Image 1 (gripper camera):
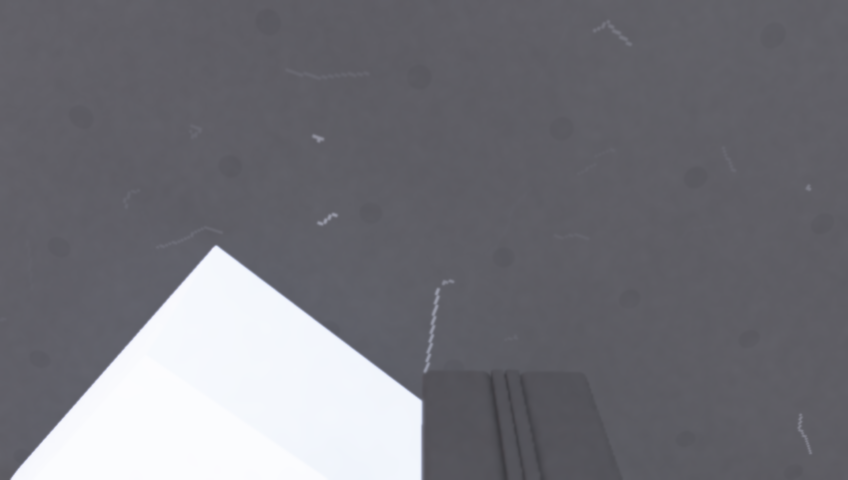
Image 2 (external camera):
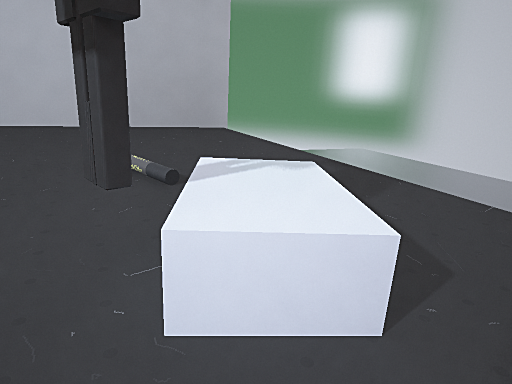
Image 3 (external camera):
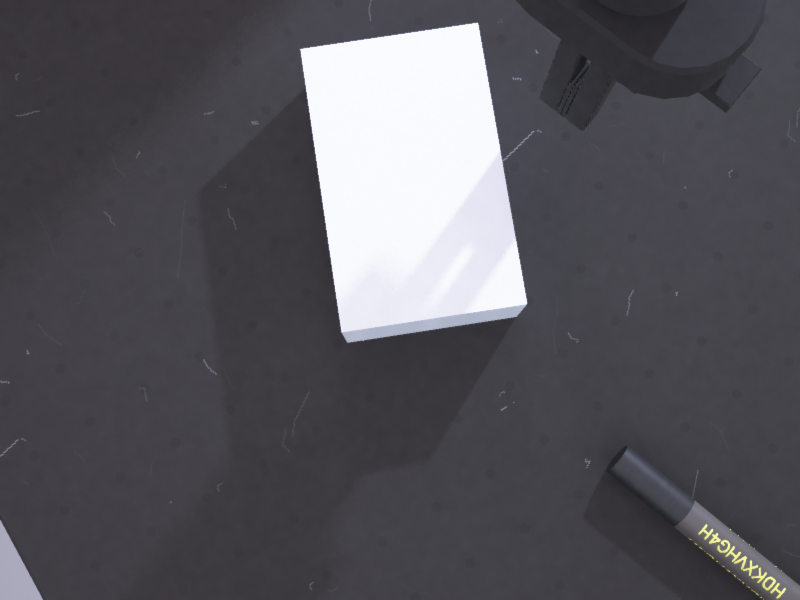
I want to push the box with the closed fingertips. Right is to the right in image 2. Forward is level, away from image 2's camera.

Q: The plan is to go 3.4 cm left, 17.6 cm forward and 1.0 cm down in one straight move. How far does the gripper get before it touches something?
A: All the way
